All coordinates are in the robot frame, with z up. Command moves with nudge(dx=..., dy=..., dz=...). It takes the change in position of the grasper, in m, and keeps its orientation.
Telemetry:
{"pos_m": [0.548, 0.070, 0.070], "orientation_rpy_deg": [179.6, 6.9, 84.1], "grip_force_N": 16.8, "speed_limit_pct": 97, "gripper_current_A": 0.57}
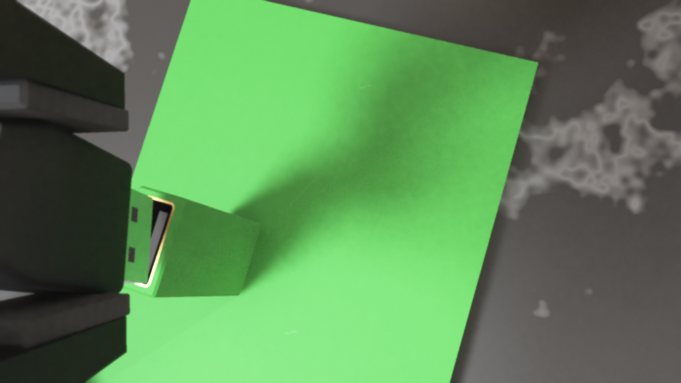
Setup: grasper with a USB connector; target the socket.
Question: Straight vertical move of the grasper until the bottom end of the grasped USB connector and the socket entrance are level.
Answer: nudge(dx=0.000, dy=0.000, dz=-0.006)
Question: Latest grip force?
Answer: 16.8 N
